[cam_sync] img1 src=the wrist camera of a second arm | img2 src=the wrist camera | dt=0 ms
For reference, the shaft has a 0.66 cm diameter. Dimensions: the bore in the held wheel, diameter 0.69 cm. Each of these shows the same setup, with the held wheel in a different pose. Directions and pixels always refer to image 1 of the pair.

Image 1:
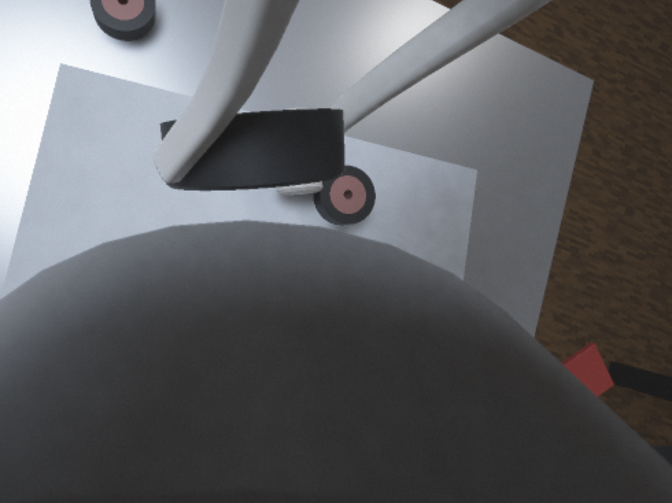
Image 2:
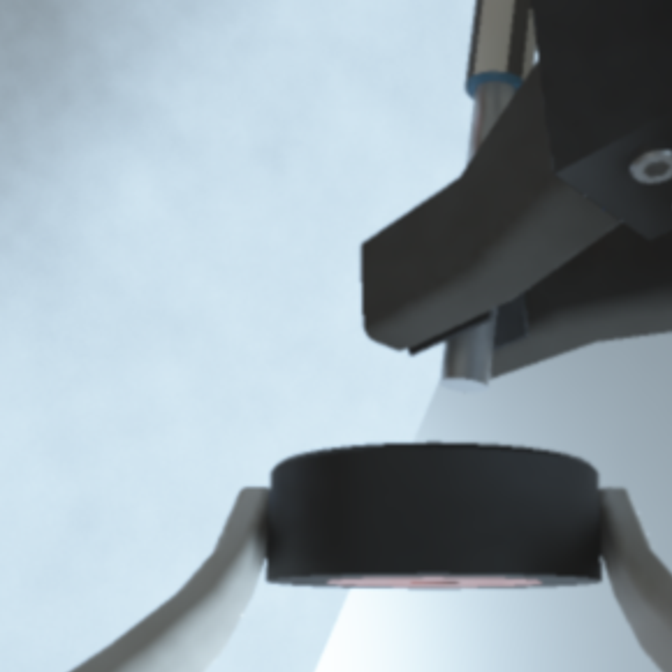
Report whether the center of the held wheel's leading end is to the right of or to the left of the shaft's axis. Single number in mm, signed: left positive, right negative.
-2
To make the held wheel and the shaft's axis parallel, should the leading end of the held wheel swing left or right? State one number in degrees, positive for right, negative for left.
-5

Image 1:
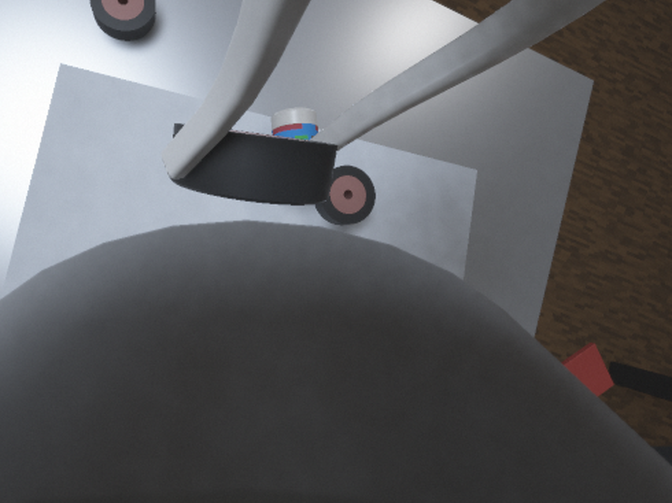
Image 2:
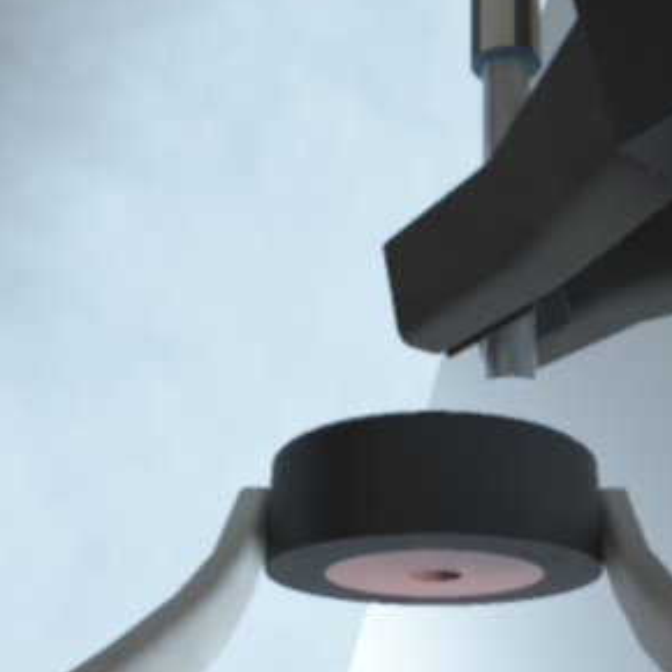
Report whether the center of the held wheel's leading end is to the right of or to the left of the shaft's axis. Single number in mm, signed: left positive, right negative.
0
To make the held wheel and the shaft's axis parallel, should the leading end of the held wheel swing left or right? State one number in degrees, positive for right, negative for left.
7
